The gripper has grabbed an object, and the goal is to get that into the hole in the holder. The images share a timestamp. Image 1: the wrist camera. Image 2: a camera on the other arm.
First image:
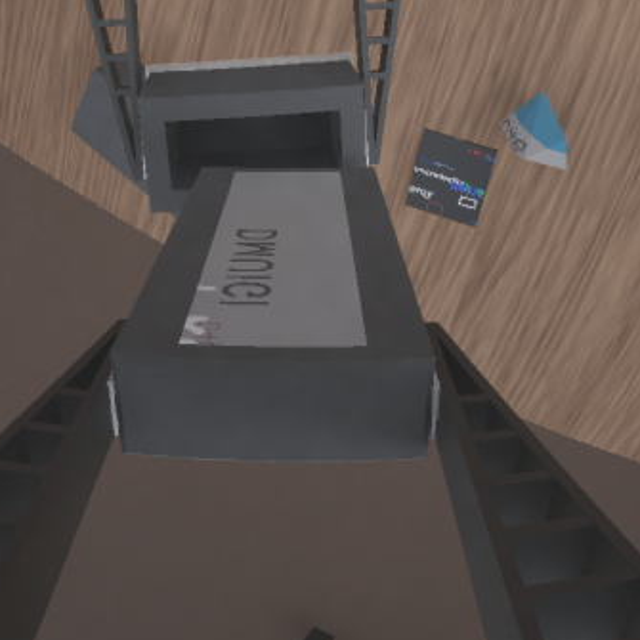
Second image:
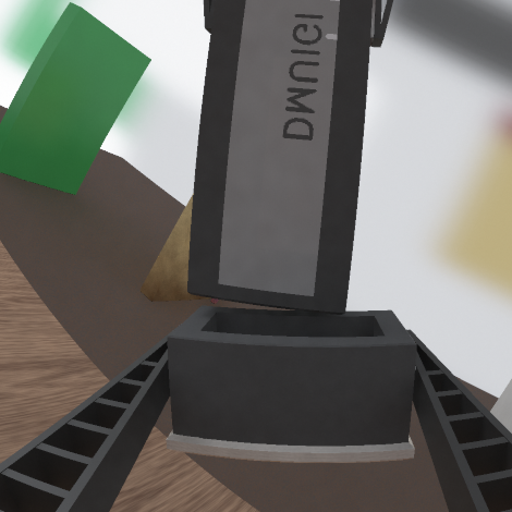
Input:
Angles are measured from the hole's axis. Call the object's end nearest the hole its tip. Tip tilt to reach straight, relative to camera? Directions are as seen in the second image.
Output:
6° toward the camera.

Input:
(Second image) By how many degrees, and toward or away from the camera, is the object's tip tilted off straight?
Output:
6 degrees, away from the camera.

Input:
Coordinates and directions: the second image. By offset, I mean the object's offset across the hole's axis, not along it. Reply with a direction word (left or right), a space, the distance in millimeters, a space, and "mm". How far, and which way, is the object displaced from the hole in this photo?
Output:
left 6.8 mm

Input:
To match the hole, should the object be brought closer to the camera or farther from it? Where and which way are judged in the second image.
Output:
Closer

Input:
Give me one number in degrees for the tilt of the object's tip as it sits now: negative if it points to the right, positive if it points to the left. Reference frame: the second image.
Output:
+4°

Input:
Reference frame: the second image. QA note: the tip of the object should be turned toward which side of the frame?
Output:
Right

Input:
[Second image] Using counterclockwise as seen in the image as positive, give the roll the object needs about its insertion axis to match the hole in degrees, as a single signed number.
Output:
3

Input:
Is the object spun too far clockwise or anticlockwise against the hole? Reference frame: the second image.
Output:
clockwise
